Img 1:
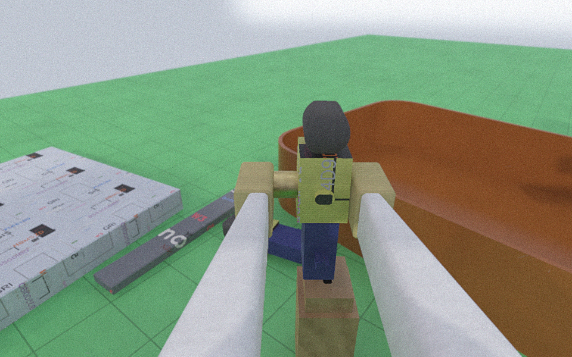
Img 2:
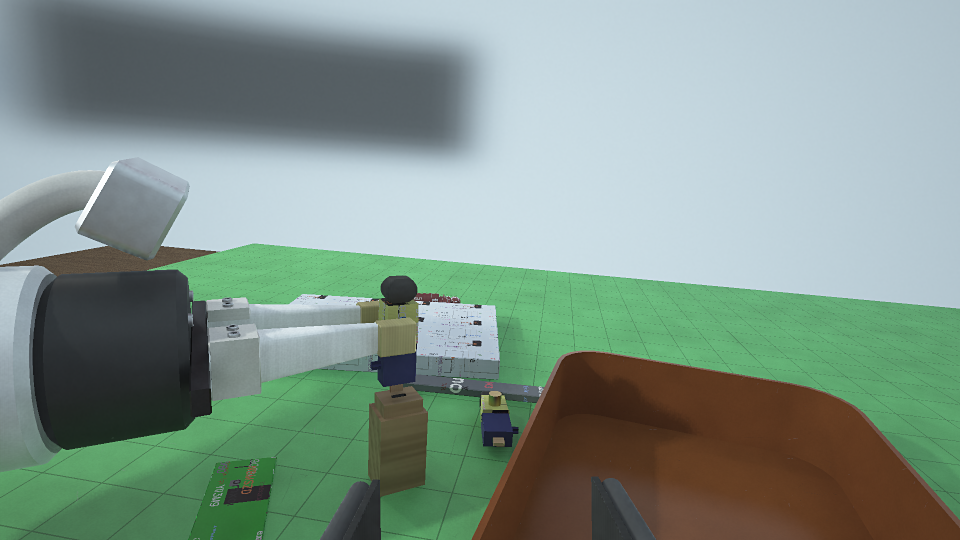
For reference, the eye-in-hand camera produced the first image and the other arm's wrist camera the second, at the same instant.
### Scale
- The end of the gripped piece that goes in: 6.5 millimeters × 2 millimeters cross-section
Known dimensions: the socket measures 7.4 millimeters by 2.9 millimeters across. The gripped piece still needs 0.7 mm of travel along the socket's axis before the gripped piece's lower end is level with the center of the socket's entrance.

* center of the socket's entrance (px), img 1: [326, 275]
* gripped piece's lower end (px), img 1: [315, 274]
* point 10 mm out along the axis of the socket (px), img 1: [328, 252]
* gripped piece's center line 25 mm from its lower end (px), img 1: [319, 212]
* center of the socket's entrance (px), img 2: [398, 395]
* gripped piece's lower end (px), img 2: [396, 391]
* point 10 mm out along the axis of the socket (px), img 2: [399, 376]
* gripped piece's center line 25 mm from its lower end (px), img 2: [397, 343]
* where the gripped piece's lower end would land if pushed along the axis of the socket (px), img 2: [396, 392]
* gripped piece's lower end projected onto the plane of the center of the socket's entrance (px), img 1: [315, 275]
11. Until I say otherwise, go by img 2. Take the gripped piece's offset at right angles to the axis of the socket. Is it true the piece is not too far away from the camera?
No
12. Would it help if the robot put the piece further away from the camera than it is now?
No
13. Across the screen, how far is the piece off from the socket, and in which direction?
1 mm to the left
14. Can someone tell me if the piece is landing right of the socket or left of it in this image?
It's landing left of it.
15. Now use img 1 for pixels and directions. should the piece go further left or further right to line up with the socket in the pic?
further right
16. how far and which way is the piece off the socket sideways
4 mm left
